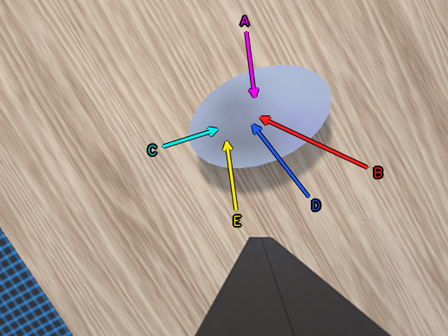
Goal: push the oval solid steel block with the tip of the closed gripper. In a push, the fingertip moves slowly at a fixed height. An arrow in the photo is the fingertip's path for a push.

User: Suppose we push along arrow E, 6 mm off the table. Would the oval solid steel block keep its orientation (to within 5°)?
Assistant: No
